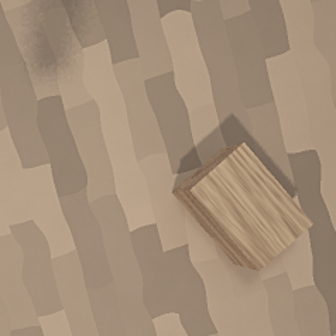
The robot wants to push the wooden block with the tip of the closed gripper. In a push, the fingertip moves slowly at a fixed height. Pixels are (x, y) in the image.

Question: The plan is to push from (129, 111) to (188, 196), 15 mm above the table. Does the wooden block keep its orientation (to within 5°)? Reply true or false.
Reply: false
